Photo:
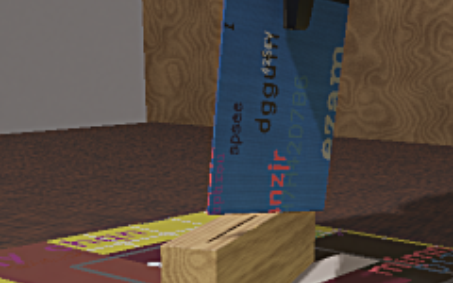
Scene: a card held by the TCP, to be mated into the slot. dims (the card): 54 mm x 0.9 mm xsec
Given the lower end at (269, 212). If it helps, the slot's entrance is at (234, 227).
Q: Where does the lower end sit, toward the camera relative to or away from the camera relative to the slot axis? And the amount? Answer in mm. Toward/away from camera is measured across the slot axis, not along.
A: Hard to tell from this view: somewhere between 12.0 mm toward and 3.0 mm away. A closer look or another angle would help.

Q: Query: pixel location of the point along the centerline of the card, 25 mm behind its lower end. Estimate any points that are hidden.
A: (276, 142)

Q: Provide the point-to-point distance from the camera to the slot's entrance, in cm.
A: 29.4 cm

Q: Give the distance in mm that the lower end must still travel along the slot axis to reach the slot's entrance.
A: 7.2 mm

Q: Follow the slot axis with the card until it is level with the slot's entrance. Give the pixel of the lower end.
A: (269, 232)

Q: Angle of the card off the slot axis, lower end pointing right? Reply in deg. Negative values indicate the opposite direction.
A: -5

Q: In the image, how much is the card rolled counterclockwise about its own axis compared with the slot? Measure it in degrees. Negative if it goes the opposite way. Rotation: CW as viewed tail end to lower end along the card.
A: -33

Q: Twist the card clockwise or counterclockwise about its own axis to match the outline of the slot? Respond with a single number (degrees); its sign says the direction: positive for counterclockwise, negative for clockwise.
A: 33

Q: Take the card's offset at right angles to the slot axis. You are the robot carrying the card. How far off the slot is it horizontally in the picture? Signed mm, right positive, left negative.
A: +12.4 mm

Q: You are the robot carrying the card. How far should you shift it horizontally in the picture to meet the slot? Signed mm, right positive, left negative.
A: -12.4 mm

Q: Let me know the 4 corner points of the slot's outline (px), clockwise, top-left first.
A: (206, 241), (255, 214), (258, 215), (210, 241)

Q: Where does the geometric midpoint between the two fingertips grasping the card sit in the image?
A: (286, 29)
